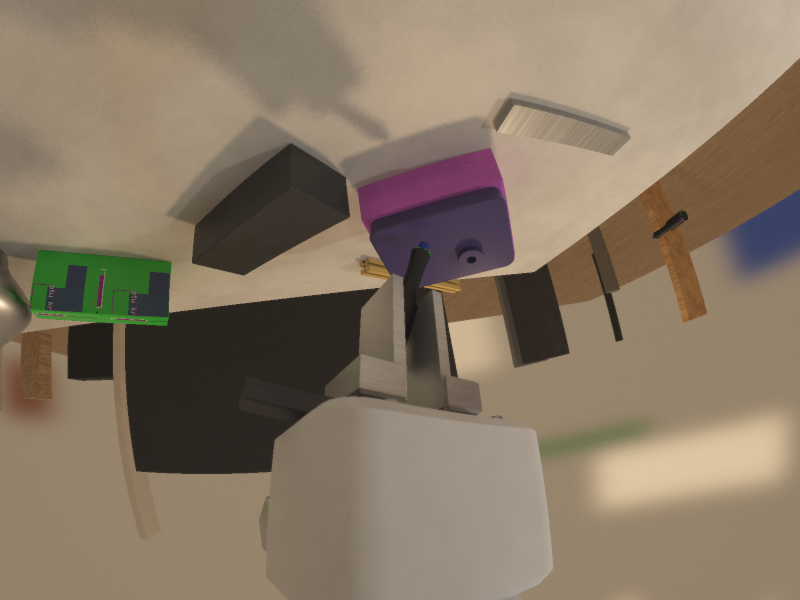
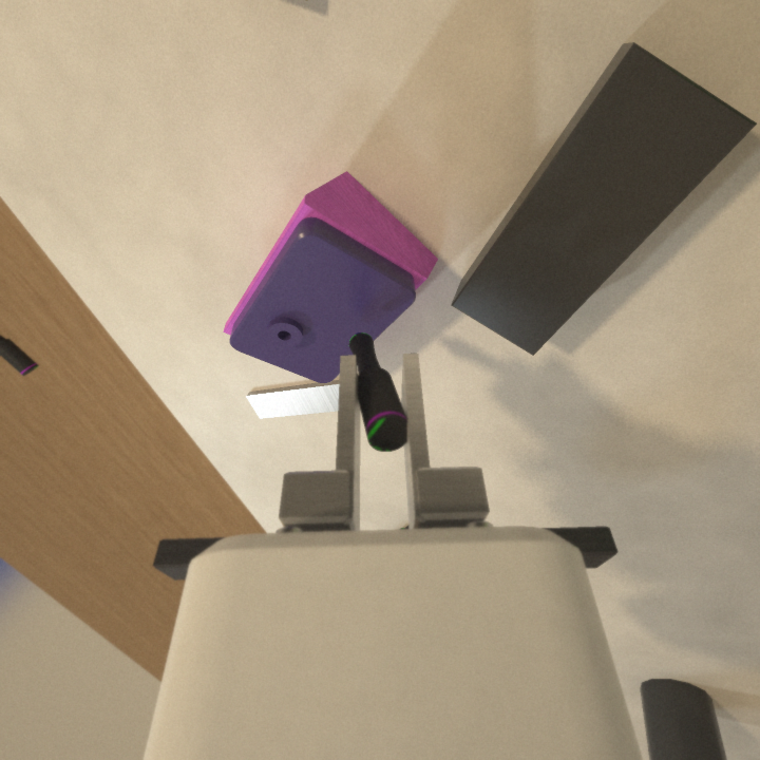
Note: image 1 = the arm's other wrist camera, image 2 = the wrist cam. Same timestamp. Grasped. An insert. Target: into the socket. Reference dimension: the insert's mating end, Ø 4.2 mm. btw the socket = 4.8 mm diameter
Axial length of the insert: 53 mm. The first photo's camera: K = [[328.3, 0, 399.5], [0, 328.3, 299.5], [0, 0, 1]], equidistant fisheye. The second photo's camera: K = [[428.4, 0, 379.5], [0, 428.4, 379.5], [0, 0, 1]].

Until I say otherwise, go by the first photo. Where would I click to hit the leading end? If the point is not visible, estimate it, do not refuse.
[423, 244]

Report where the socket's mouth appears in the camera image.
[471, 259]

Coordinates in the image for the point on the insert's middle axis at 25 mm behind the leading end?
[407, 294]

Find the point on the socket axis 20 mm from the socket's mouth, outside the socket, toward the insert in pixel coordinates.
[478, 293]

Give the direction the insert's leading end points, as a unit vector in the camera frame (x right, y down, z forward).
[0.29, -0.86, 0.43]

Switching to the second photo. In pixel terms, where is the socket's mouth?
[284, 335]

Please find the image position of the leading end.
[359, 337]

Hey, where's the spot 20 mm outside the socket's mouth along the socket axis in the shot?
[277, 380]

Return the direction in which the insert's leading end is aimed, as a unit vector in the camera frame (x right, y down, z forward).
[-0.18, -0.53, 0.83]

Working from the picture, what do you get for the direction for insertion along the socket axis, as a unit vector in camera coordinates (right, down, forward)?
[-0.03, -0.79, 0.61]

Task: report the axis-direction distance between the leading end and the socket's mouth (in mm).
3.5 mm

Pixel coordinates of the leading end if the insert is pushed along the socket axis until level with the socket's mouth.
[359, 330]

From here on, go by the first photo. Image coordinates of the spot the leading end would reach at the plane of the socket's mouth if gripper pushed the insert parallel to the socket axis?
[423, 239]

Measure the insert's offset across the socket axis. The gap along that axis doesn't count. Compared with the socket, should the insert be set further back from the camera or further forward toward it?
Further back

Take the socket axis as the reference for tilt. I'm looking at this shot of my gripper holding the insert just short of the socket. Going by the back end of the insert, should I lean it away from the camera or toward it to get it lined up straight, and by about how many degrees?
Toward the camera, 7°

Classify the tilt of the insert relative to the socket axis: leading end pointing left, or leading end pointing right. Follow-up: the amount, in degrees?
right, 20 deg

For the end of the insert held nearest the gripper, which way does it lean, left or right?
left

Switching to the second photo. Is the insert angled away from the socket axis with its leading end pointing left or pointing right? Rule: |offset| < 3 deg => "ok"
left

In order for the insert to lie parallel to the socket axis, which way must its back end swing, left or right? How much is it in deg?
left, 6 deg
